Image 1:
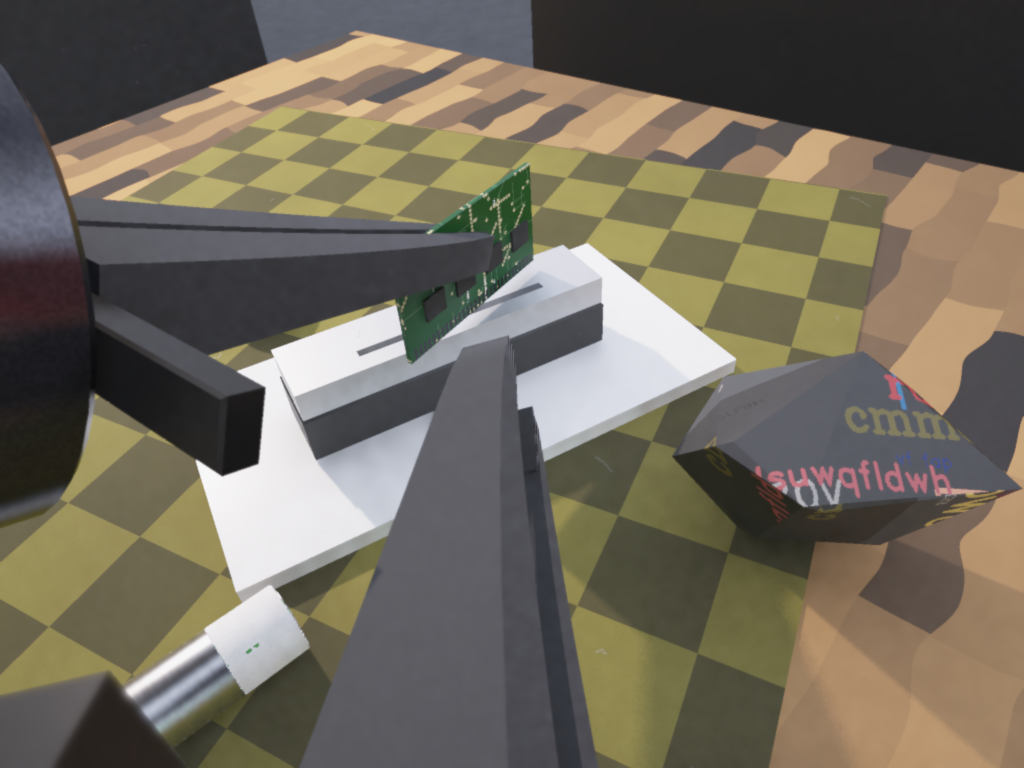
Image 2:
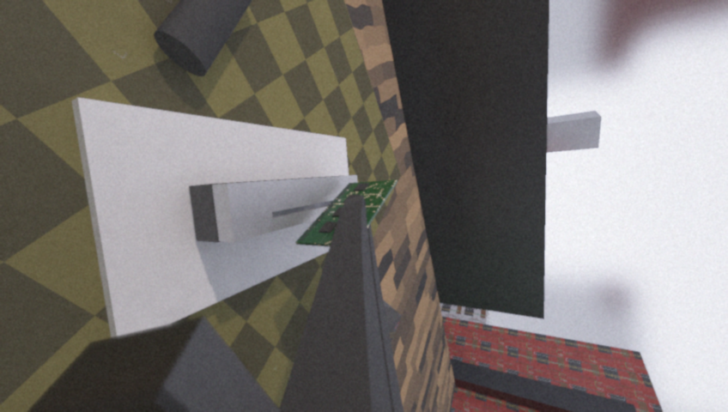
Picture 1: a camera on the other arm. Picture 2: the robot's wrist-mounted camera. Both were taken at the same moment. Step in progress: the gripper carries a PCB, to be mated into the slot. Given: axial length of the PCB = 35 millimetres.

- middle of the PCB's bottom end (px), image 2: (326, 209)
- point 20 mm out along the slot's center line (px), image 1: (446, 263)

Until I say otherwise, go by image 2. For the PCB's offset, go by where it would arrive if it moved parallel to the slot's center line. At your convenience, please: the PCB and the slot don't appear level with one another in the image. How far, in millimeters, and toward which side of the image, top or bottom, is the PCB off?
Toward the bottom, 1.8 mm

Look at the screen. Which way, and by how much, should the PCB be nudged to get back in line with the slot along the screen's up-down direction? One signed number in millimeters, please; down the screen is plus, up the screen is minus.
-1.8 mm
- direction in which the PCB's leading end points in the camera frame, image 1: [0.06, 0.74, 0.67]
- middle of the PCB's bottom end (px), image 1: (475, 307)
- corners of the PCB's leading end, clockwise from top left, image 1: (410, 360), (528, 260), (532, 262), (414, 362)
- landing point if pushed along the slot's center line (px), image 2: (322, 209)
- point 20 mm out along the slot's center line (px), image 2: (344, 206)
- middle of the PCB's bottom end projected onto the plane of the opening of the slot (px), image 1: (476, 314)
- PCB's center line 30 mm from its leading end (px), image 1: (466, 222)
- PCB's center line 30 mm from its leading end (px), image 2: (371, 208)
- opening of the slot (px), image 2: (314, 206)

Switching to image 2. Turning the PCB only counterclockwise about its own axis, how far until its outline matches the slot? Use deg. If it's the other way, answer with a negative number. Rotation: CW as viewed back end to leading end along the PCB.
-25.5
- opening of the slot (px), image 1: (453, 317)

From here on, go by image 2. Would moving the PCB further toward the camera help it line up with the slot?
Yes

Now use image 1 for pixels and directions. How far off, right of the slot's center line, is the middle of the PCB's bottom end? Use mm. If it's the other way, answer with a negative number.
+7.2

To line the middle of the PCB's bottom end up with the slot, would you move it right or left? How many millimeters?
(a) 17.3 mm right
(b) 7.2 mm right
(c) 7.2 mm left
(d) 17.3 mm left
c
